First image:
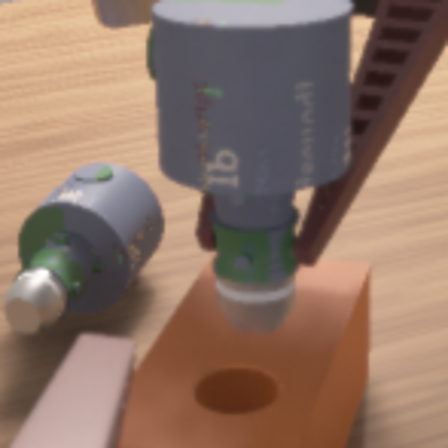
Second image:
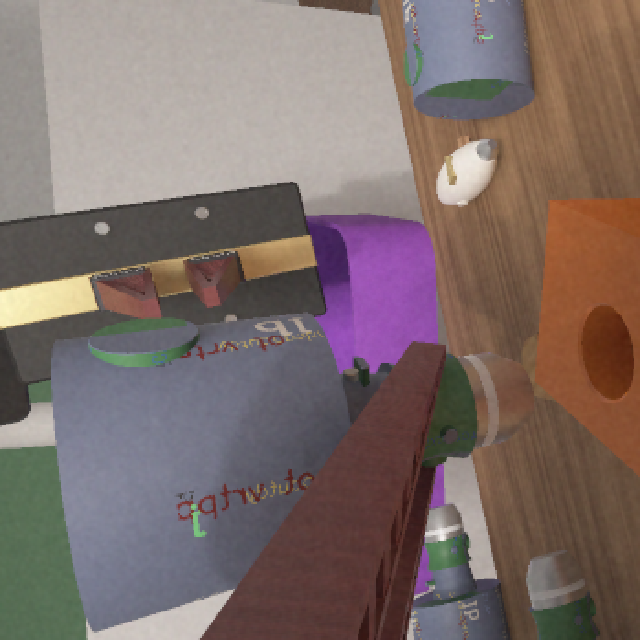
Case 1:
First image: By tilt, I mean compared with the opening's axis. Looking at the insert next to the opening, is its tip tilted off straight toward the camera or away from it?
Its tip is tilted off toward the camera.

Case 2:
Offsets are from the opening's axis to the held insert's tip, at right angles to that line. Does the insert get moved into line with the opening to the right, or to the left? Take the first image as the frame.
left

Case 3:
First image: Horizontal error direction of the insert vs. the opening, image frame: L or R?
R

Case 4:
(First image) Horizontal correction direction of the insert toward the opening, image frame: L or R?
L

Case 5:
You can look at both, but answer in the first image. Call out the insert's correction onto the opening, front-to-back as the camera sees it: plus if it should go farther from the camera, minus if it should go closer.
+2.0 mm

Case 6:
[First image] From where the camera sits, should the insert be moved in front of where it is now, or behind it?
behind

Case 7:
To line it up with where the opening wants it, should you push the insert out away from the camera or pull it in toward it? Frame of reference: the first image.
Push out
